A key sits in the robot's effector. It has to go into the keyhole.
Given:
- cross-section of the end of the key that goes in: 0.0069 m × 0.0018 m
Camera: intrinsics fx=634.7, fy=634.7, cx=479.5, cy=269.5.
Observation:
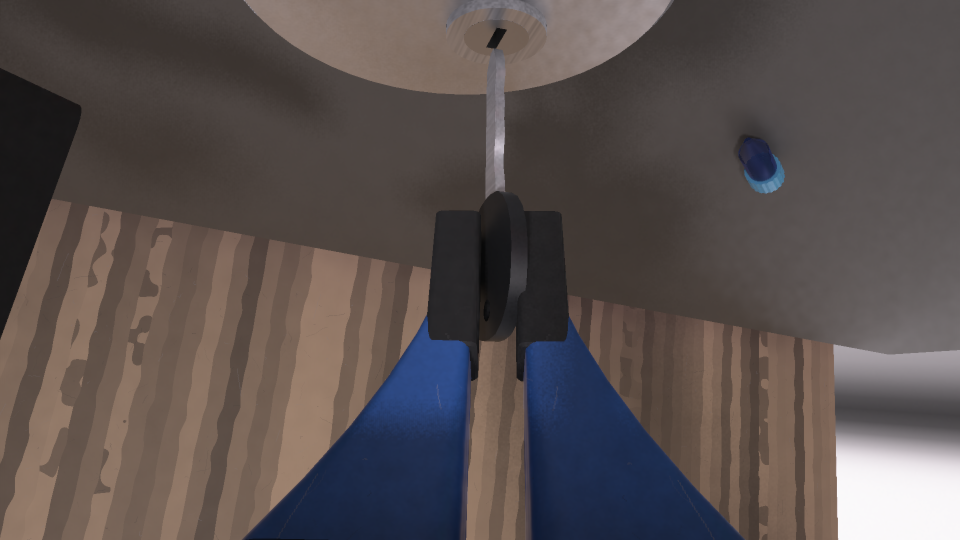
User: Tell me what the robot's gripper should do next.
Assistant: It's lined up and straight, so guide it straight in.
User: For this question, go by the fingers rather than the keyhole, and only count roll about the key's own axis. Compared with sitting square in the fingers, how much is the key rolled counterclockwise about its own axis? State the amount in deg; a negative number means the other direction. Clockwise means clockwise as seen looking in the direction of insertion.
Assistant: -17.8
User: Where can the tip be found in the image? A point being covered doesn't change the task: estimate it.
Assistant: (496, 51)
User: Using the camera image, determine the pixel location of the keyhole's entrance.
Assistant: (496, 38)
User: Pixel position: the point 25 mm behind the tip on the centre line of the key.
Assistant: (495, 171)
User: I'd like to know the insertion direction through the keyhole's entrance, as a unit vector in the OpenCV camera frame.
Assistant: [0.01, -0.98, 0.21]
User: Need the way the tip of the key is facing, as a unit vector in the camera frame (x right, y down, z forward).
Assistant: [0.01, -0.98, 0.21]
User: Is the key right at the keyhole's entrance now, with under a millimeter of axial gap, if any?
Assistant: no
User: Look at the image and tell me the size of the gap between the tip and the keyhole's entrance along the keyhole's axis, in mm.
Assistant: 2.9
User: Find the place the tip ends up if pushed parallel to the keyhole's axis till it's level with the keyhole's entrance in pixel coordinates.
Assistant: (496, 38)
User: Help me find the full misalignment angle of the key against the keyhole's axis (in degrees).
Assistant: 0.1
